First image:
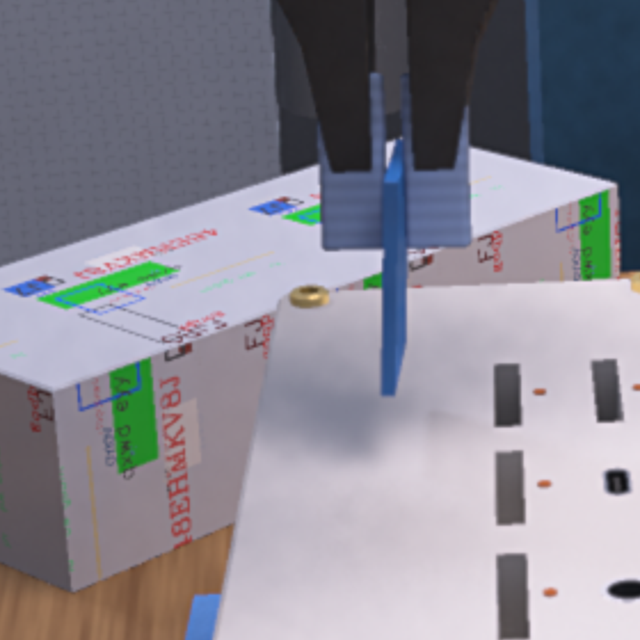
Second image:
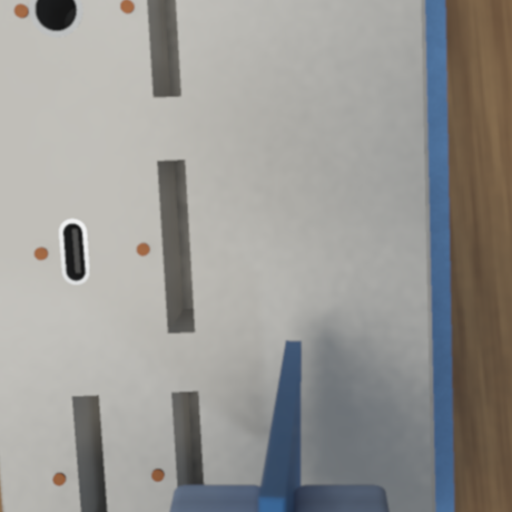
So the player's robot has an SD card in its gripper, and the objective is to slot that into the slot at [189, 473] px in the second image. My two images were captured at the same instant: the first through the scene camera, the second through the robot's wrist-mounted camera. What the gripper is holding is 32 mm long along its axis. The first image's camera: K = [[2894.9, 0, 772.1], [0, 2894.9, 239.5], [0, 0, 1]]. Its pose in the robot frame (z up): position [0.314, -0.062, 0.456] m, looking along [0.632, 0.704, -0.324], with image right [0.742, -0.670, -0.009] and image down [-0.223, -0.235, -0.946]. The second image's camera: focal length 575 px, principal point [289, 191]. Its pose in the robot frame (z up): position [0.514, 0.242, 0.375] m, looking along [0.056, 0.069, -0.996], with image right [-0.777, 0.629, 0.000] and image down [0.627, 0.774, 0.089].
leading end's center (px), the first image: [393, 369]
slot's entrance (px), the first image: [507, 394]
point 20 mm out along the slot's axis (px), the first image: [502, 271]
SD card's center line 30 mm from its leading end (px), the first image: [396, 173]
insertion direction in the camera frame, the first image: [0.01, 0.95, 0.32]
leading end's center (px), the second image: [293, 424]
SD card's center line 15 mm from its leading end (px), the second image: [286, 497]
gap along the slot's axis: 9.5 mm
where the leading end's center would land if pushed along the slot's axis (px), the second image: [293, 394]
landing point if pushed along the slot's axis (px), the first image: [397, 429]

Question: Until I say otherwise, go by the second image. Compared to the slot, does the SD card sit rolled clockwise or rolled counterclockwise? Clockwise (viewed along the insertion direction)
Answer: clockwise

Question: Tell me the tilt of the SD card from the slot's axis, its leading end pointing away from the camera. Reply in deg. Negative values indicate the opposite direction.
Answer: -3

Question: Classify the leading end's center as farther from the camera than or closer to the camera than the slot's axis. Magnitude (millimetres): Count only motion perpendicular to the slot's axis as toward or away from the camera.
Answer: closer, 15.1 mm

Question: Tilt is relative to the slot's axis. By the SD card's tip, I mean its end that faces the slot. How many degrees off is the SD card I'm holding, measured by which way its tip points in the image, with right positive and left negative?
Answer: 3°

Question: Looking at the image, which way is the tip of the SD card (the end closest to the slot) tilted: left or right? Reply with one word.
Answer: right
